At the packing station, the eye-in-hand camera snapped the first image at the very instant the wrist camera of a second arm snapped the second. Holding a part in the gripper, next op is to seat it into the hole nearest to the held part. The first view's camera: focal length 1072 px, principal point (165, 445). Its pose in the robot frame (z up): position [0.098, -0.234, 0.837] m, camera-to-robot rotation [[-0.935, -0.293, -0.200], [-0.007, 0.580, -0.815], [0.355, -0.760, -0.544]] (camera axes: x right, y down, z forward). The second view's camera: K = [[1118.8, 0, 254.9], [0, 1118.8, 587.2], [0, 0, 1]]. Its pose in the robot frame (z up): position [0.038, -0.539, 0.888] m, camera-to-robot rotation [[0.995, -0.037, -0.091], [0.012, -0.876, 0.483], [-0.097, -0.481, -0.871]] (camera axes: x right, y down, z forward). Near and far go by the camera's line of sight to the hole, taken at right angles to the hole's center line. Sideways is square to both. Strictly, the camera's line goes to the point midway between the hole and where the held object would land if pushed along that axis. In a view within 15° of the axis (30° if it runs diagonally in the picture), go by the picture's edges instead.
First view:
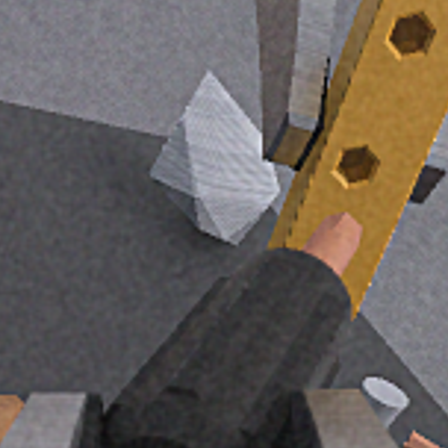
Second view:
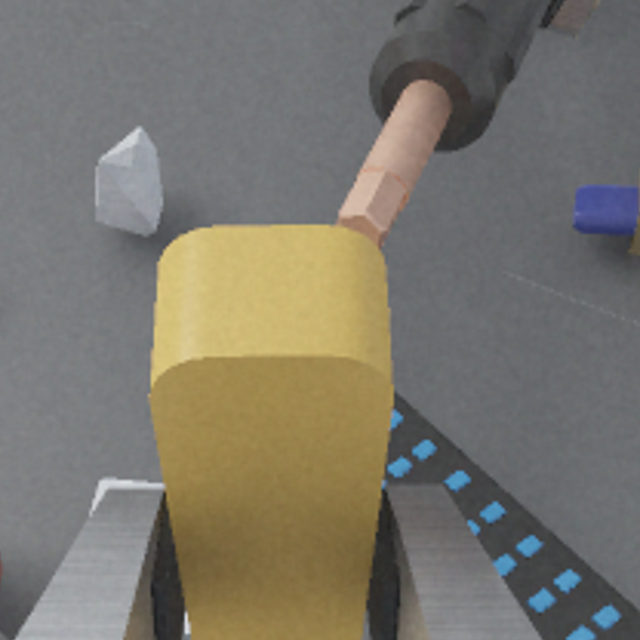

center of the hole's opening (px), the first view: (356, 167)
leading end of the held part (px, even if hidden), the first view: (342, 231)
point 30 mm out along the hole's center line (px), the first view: (378, 222)
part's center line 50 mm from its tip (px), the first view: (260, 350)
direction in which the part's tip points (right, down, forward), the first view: [0.37, -0.51, 0.78]
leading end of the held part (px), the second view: (358, 234)
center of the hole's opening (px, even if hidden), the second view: (296, 472)
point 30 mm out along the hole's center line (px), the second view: (294, 292)
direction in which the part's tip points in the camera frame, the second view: [-0.37, 0.78, -0.50]
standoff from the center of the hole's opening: 40.6 mm
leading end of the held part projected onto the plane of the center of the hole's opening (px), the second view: (369, 471)
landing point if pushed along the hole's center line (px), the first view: (316, 154)
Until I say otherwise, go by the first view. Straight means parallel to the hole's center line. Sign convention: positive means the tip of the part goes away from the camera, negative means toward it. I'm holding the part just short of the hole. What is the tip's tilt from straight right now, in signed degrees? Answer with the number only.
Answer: 11
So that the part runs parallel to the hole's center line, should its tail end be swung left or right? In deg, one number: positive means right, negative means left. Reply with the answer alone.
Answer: 19
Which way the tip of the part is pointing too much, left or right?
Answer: It points too much to the right.
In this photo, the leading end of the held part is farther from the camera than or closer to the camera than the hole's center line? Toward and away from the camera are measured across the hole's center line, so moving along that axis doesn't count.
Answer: closer
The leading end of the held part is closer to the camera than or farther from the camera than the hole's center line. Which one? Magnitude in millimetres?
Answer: closer, 6.1 mm
